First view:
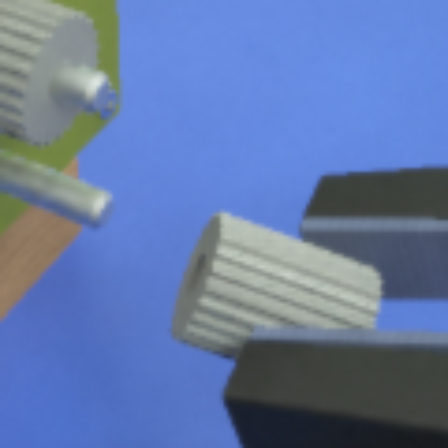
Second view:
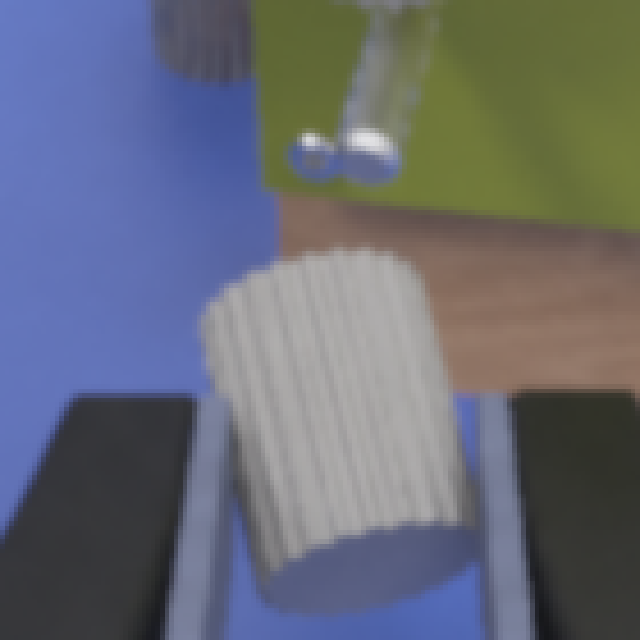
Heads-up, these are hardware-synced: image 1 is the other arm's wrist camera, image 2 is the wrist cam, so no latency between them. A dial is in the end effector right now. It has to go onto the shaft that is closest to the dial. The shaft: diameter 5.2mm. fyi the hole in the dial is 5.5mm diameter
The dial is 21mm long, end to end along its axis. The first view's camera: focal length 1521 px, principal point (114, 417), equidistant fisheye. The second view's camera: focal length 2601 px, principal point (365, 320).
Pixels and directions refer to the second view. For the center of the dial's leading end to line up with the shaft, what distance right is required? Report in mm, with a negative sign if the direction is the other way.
1
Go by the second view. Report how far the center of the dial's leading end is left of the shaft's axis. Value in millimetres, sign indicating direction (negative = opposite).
1
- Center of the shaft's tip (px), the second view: (364, 165)
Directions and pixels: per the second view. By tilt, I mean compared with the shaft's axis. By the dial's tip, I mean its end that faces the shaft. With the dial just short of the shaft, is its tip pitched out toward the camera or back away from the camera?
Out toward the camera
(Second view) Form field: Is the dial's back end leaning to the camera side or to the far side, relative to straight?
The back end leans 17° to the far side.
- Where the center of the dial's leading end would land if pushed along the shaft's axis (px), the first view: (100, 234)
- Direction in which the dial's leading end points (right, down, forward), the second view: [-0.22, -0.88, 0.43]
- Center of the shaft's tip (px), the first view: (106, 213)
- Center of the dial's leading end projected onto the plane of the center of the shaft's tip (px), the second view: (344, 187)
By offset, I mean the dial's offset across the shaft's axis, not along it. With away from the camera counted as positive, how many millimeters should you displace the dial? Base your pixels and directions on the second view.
-3 mm
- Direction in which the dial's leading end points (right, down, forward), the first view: [-0.93, -0.31, -0.17]
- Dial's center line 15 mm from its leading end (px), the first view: (306, 315)
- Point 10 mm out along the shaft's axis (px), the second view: (341, 249)
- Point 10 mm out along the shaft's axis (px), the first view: (174, 241)
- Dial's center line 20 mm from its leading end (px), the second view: (370, 552)
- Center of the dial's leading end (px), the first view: (195, 275)
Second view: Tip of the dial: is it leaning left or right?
Left.
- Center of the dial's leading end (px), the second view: (310, 306)
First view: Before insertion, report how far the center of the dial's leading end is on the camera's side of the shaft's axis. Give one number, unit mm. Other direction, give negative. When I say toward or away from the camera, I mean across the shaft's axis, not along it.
-1
